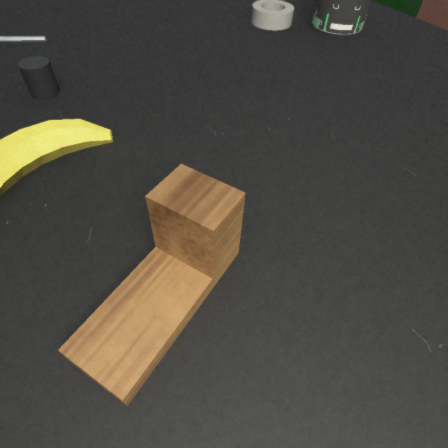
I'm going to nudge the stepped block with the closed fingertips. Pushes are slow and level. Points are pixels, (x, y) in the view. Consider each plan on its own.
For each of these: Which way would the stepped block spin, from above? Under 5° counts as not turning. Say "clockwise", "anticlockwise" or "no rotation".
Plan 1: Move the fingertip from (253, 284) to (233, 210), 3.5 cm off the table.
anticlockwise
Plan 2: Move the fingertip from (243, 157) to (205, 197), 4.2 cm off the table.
no rotation
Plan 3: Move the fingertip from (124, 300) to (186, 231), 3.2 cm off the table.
no rotation
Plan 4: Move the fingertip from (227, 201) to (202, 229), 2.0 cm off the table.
no rotation
